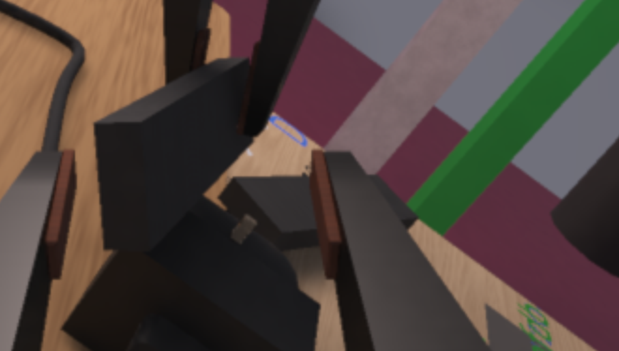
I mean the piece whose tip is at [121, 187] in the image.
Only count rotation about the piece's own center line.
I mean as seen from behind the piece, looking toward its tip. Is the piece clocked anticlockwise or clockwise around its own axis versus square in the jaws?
clockwise
